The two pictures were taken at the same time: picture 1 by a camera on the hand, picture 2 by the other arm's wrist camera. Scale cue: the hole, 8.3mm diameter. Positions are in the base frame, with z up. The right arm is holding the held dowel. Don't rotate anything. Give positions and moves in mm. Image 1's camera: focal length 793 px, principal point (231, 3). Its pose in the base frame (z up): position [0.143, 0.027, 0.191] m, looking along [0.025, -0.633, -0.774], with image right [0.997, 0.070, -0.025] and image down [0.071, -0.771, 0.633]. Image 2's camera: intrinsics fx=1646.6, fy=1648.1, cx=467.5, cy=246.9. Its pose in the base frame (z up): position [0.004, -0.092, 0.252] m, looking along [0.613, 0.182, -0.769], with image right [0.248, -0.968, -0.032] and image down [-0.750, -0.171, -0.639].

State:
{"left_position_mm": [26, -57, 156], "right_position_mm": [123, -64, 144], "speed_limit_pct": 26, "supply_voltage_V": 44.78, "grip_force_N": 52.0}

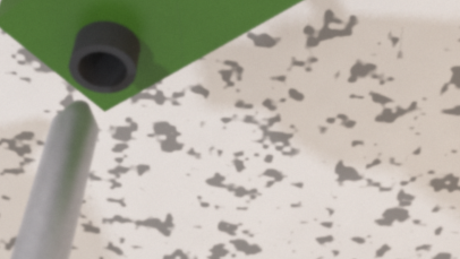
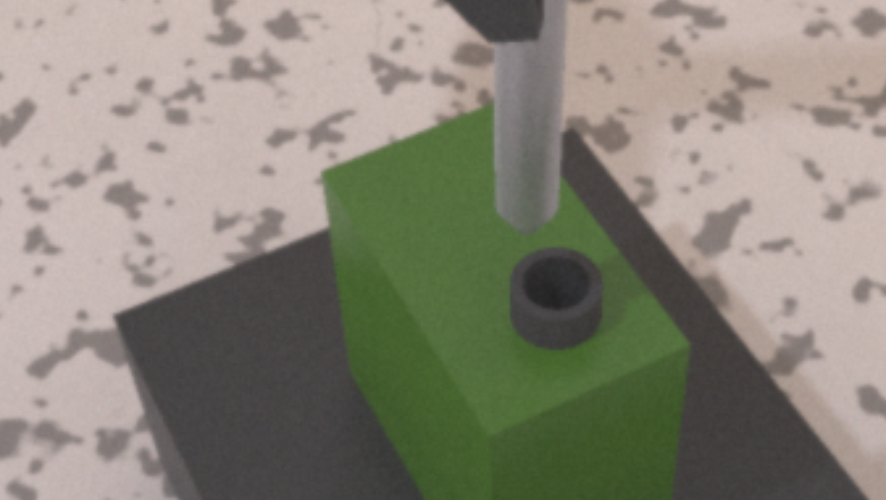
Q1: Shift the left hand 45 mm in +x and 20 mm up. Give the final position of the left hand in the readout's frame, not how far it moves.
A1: [71, -57, 176]
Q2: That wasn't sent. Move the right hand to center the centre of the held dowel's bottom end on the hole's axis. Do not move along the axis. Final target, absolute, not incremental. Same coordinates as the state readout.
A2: [124, -67, 144]
